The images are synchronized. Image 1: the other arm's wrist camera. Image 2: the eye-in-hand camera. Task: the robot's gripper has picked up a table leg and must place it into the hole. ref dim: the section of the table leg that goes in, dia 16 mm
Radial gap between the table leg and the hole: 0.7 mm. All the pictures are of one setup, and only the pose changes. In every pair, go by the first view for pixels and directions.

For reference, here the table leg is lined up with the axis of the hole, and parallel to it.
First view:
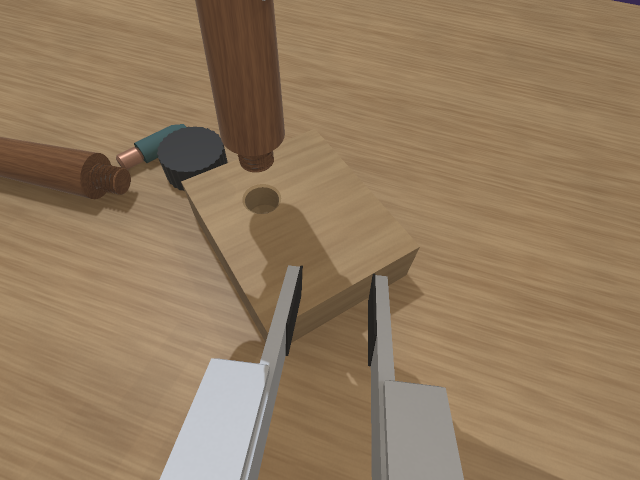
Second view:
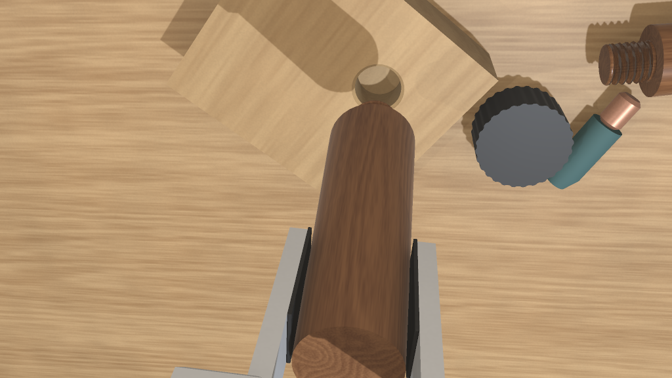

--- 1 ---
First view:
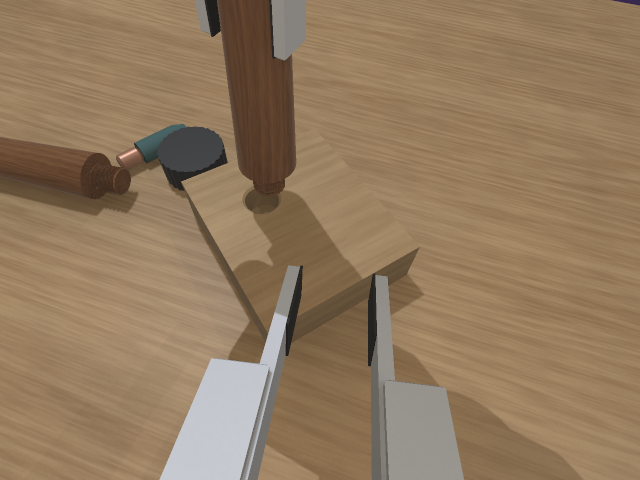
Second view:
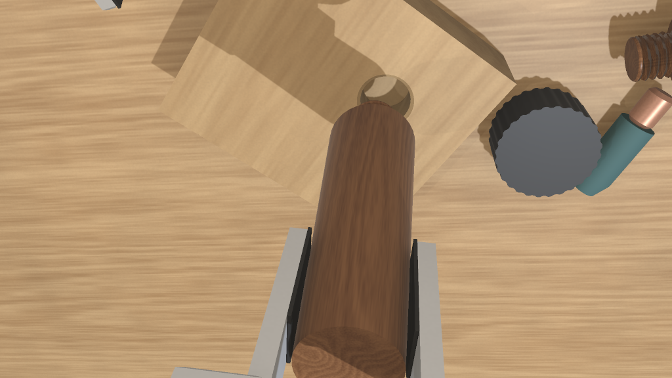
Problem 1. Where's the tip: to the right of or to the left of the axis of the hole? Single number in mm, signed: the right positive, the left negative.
5
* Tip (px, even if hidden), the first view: (269, 184)
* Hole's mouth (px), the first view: (261, 198)
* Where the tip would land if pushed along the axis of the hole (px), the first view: (270, 196)

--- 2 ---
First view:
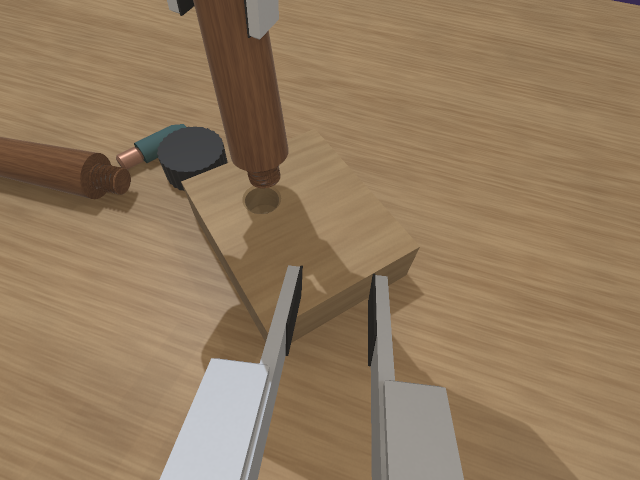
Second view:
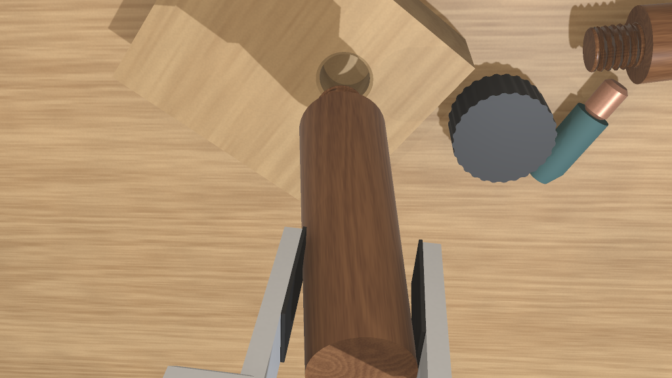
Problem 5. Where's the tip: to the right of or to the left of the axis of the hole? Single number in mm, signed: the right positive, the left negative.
3
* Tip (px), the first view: (265, 178)
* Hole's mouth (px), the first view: (261, 198)
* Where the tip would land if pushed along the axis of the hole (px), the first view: (266, 192)

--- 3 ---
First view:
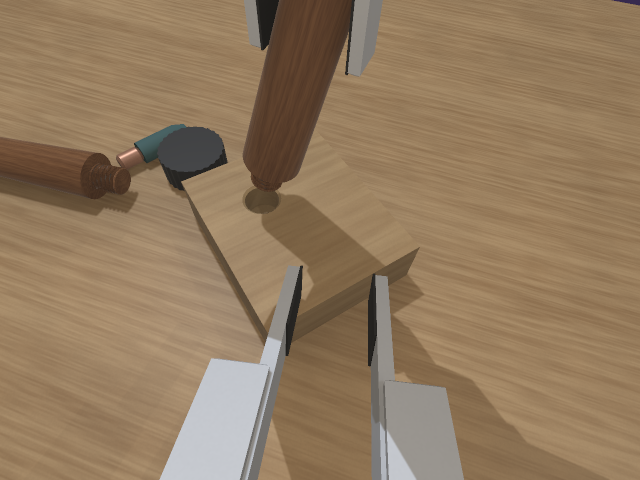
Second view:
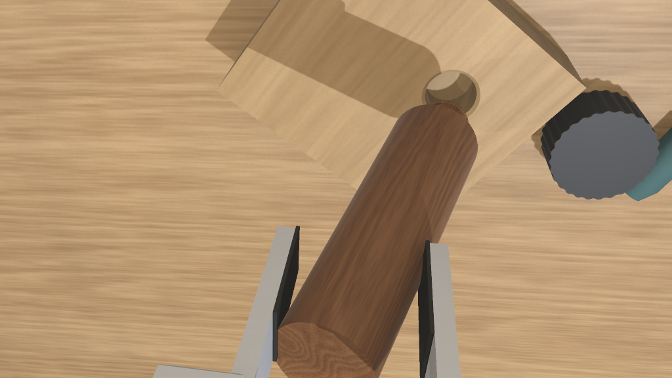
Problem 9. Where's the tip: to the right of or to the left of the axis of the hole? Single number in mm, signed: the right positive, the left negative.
3
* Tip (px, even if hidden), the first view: (266, 179)
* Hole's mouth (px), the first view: (261, 198)
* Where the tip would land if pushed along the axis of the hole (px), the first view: (268, 195)

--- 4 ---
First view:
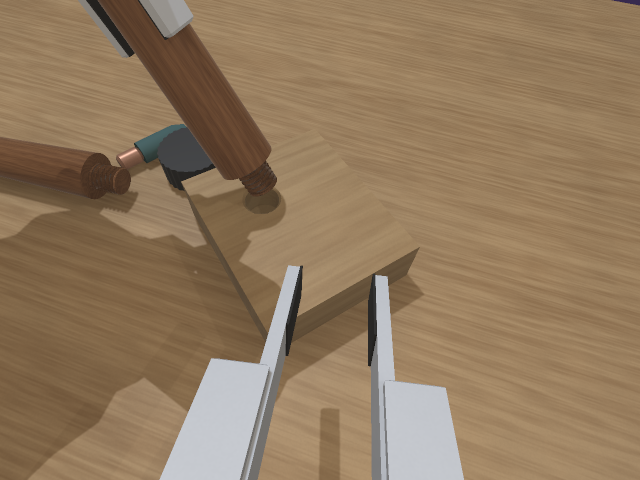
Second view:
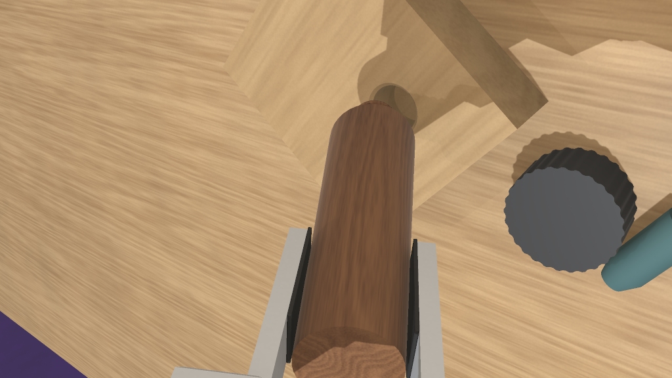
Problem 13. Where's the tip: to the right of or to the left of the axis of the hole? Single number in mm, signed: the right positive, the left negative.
2
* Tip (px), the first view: (263, 186)
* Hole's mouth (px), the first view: (261, 198)
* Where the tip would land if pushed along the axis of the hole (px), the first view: (265, 198)
